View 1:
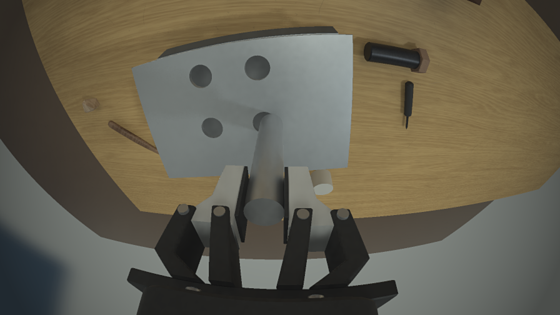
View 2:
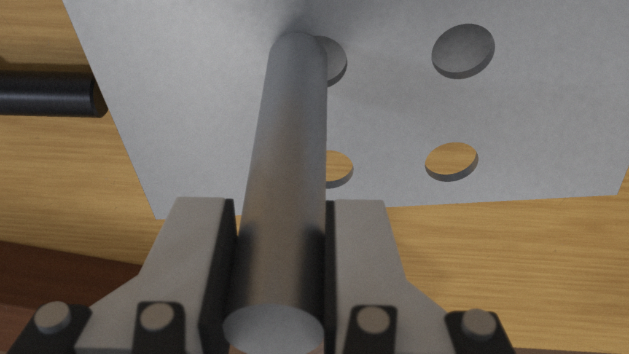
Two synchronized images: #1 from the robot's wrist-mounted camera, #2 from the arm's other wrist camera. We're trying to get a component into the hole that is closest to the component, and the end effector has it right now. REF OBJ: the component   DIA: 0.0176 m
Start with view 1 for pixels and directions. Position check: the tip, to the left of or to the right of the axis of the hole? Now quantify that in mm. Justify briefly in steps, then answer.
Tip at (271, 124), hole at (264, 122)
Gap along the axis ≈ 0.2 mm
Pushed straight in, it lands at (271, 124)
Its miss has a component of 7.3 px right
Scale that way ≈ 1.29 px/mm
Offset = 7.3 / 1.29 = 5.7 mm
=> Right, 5.7 mm

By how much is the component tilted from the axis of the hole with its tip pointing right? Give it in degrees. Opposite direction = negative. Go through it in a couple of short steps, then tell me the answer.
Tip at (271, 124)
50 mm back along its center line: (268, 160)
If it were straight, that would be at (267, 160)
The difference has a component of 0.9 px right
At about 1.74 px/mm, that's 0.9 / 1.74 = 0.5 mm
Its back end leans asin(0.5 / 50) = 1° that way, so its tip points left
=> -1

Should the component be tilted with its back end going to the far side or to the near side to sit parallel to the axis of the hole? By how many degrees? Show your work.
If it were straight, the component would be seen about 24° from end-on
It's seen about 24° from end-on
Its back end leans 24 - 24 = 0°
=> 0 deg

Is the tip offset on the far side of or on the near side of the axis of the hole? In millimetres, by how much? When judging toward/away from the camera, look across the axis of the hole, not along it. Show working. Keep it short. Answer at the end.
View 1: tip at (271, 124), hole at (264, 122)
View 2: tip at (298, 59), hole at (316, 63)
Let g be the gap along the axis, d the offset away from view 1's camera, and s the offset to the right in view 1
s ≈ 5.6 mm
In view 1 it looks 0.2 mm out along the axis: 0.41 g + 0.91 d - 0.04 s = 0.2
In view 2 it looks -0.9 mm out along the axis: 0.51 g - 0.85 d - 0.12 s = -0.9
Solving: g = 0.2 mm, d = 0.4 mm
=> Far side, 0.4 mm

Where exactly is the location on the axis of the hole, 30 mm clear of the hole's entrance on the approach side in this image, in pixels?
(260, 141)

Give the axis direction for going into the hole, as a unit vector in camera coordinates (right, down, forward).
[0.01, -0.54, 0.84]

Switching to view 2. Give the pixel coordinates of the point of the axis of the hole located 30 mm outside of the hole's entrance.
(315, 124)

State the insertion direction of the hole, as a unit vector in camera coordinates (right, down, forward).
[0.01, -0.68, 0.73]

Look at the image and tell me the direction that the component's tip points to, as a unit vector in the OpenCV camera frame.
[0.03, -0.68, 0.73]

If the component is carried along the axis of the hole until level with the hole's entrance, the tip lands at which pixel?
(298, 59)

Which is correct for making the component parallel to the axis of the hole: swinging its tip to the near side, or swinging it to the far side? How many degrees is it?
0 deg

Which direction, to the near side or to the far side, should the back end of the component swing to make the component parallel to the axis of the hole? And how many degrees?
0 deg
